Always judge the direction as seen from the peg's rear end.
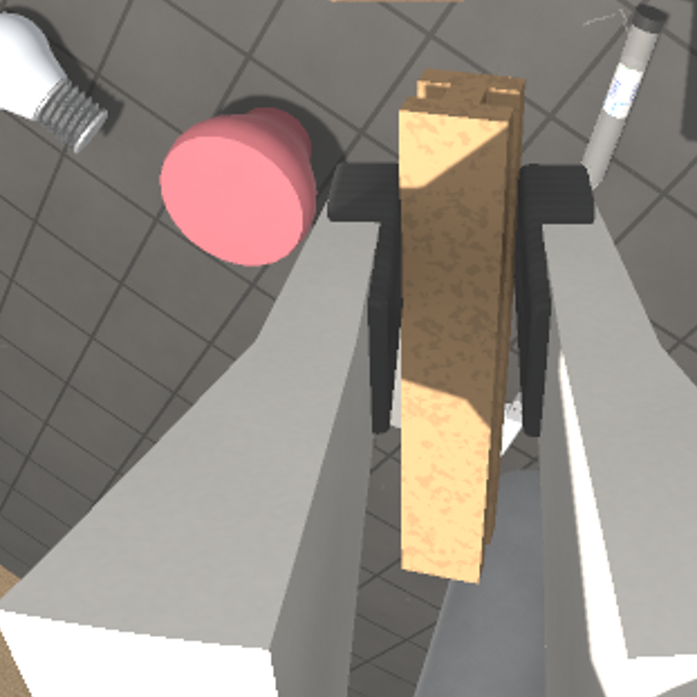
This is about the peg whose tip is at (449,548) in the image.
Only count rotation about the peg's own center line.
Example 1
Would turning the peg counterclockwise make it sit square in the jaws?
yes
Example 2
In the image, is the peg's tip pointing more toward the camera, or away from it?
away
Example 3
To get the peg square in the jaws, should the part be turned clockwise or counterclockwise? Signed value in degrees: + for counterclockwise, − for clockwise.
12
